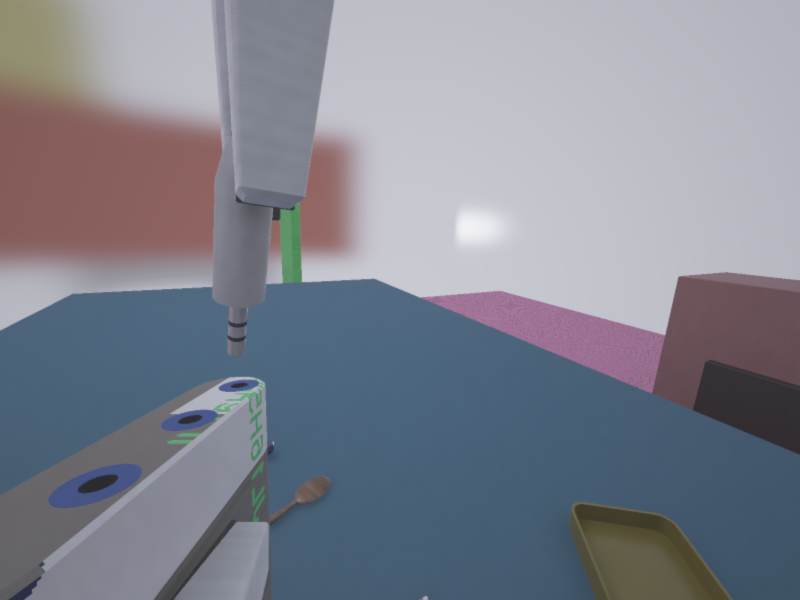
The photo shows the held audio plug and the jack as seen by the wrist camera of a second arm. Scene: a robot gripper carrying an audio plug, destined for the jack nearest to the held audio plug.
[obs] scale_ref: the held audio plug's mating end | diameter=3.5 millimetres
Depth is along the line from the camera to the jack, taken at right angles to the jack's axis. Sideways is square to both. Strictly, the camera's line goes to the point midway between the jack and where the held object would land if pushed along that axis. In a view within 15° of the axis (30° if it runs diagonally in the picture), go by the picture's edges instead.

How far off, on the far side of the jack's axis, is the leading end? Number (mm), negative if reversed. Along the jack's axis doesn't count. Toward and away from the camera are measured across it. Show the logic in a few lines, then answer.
Leading end at x=236, y=353, jack at x=239, y=385
Gap along the axis ≈ 8.5 mm
Pushed straight in, it lands at x=237, y=391
Its miss has a component of 5.8 px toward the camera
Scale that way ≈ 1.36 px/mm
Offset = 5.8 / 1.36 = 4.3 mm
So: -4.3
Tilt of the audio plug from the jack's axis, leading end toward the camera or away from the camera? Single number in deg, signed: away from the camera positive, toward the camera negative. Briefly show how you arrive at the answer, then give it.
If it were straight, the audio plug would be seen about 78° from end-on
It's seen about 54° from end-on
Its tail end leans 78 - 54 = 24° toward the camera, so its leading end points away from the camera
So: 24
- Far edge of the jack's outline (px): x=239, y=383
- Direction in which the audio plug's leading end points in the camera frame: [-0.24, 0.89, 0.39]
